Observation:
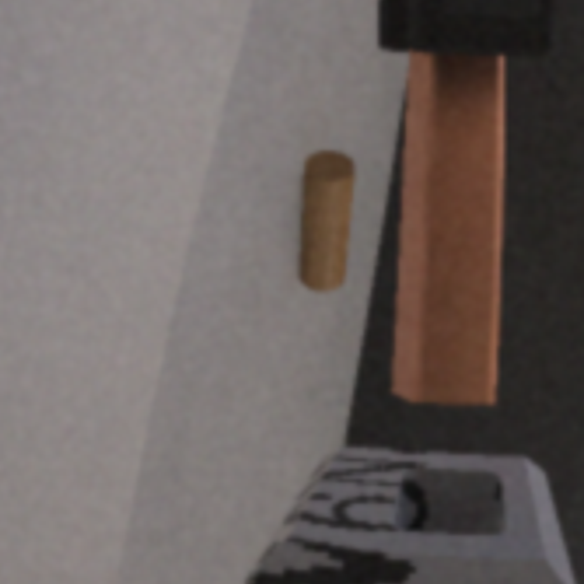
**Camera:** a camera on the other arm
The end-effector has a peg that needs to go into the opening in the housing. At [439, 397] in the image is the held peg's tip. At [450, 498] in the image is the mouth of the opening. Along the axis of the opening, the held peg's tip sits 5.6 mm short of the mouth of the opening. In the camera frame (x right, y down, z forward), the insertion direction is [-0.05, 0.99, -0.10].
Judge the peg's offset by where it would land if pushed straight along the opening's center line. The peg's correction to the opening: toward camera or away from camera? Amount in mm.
Toward camera, 5.2 mm.
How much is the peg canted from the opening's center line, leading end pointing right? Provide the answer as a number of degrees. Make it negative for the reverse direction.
0
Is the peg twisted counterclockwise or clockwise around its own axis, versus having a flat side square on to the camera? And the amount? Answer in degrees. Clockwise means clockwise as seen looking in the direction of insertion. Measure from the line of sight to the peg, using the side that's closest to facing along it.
11° counterclockwise
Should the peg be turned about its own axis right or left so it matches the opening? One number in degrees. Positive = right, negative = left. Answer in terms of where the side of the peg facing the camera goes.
-12
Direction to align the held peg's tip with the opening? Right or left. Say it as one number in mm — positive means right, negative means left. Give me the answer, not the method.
+1.2
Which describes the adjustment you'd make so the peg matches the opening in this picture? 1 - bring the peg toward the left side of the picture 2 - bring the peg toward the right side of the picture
2
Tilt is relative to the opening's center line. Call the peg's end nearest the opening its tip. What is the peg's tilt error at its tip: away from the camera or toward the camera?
The tip is off by 10° toward the camera.
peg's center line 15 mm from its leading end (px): [449, 189]
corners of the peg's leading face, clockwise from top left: [390, 391], [461, 393], [497, 404], [413, 402]
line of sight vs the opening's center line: 70°
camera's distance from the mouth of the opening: 5.5 cm
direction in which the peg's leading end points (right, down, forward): [-0.06, 0.96, -0.26]
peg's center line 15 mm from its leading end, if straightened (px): [450, 185]
